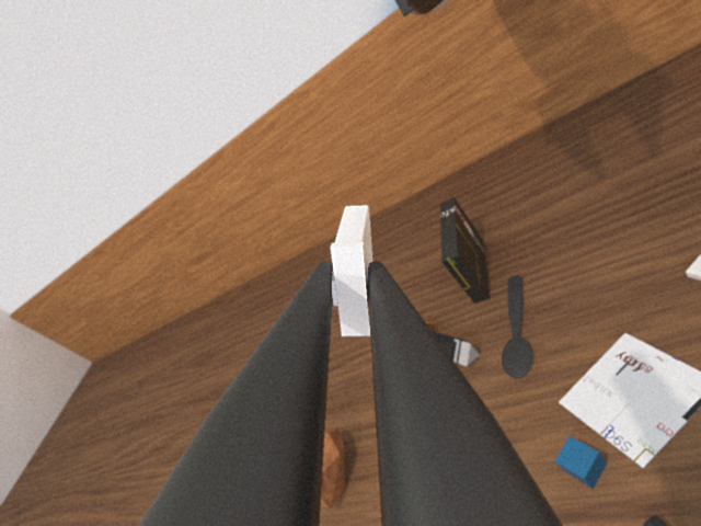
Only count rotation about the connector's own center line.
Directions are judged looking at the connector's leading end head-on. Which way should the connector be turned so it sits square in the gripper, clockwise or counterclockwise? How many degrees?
counterclockwise, 5°
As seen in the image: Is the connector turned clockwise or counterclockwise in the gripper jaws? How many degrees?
counterclockwise, 5°
